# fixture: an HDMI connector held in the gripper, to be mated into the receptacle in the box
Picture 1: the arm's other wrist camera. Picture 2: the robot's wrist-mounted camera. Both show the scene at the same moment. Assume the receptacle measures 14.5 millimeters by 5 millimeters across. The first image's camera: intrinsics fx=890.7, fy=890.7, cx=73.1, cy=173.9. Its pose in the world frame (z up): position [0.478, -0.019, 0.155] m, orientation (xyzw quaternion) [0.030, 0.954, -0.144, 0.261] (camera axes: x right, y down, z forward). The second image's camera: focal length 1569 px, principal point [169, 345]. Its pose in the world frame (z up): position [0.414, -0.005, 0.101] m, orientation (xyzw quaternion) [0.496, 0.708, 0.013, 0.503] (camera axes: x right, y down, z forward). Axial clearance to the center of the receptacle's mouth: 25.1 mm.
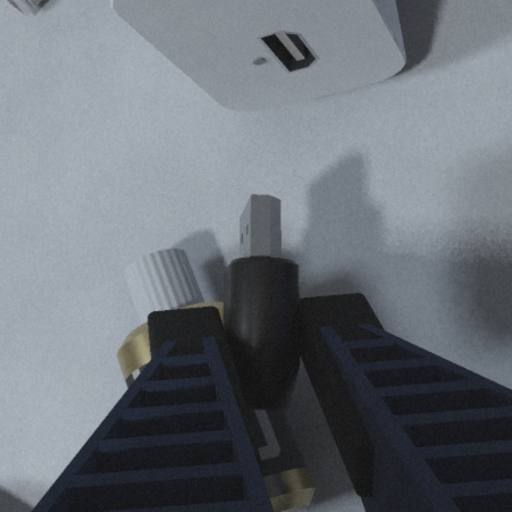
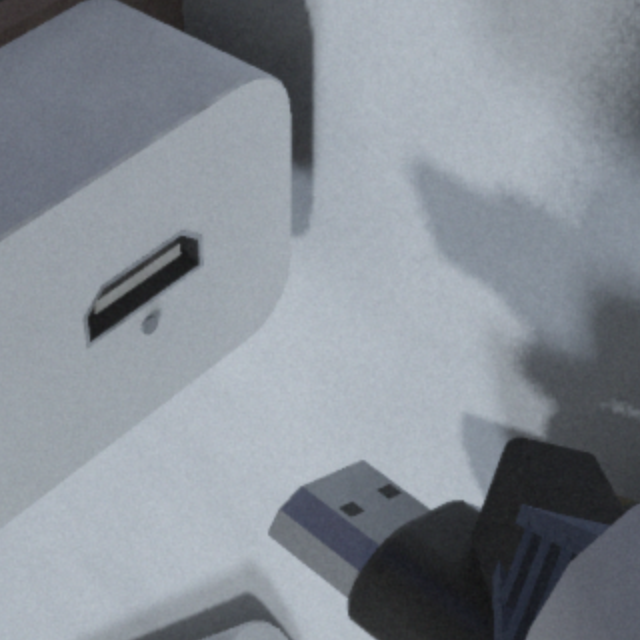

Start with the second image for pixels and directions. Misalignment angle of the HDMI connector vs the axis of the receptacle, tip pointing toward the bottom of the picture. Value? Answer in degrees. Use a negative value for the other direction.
-4

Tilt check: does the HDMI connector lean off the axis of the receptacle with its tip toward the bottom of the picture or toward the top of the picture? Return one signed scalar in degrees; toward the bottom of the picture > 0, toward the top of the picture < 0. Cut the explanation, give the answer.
-4

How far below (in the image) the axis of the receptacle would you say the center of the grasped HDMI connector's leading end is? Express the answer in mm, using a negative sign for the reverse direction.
+7.3

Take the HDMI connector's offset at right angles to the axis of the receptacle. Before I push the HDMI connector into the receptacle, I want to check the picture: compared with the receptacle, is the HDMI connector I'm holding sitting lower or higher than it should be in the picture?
lower

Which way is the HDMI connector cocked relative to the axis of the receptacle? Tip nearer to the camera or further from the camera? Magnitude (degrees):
nearer, 6 degrees

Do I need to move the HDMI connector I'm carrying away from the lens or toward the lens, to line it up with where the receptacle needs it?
I need to move it toward the lens.

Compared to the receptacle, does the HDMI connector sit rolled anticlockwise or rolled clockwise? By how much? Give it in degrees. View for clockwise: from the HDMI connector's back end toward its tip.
clockwise, 27 degrees

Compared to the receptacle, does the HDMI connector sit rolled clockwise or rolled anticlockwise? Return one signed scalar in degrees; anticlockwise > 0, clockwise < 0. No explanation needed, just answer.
-27
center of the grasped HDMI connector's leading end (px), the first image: [260, 206]
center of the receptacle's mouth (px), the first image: [291, 51]
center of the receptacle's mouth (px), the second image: [144, 282]
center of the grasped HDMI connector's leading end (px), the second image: [321, 491]
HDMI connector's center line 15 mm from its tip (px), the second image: [461, 599]
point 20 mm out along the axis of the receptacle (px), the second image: [309, 382]
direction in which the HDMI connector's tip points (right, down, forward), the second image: [-0.72, -0.54, 0.45]
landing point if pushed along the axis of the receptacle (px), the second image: [116, 357]
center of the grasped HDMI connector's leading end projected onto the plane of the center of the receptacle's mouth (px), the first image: [241, 52]

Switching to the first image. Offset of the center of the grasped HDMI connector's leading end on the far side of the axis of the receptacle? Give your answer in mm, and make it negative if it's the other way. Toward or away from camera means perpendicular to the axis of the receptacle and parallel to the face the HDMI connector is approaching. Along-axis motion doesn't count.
-2.3

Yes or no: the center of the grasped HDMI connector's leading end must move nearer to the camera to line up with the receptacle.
no

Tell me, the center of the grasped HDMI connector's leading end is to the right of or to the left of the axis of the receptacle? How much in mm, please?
left, 7.5 mm

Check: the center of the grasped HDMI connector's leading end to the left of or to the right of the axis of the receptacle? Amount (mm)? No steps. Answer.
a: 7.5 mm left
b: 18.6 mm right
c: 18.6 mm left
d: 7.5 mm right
a
